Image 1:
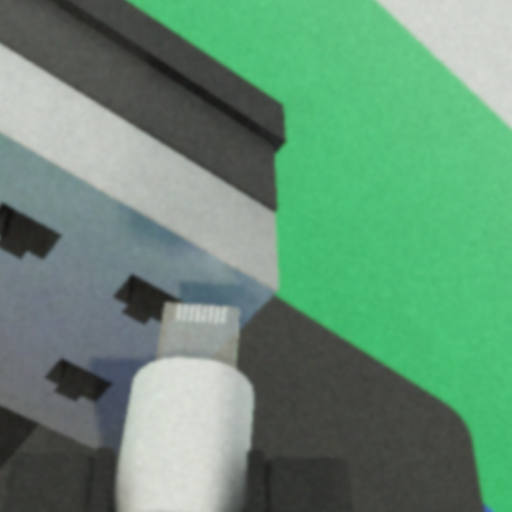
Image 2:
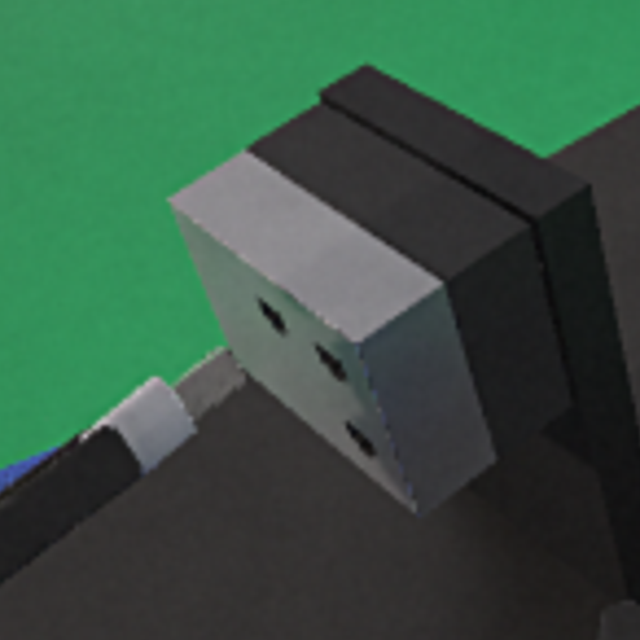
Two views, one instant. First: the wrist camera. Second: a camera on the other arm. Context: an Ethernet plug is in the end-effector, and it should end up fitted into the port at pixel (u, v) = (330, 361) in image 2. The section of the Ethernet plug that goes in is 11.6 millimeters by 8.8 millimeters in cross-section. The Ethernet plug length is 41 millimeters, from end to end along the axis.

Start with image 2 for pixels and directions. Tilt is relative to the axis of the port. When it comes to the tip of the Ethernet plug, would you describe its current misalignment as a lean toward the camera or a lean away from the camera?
Toward

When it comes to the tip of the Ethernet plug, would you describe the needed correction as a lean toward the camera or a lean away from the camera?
Away

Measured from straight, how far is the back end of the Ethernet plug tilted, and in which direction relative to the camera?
4°, away from the camera

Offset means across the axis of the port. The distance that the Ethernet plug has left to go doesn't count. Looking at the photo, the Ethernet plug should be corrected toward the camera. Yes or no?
No

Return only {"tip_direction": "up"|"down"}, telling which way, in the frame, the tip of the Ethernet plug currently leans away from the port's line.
{"tip_direction": "up"}

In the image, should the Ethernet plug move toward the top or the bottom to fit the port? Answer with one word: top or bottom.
bottom
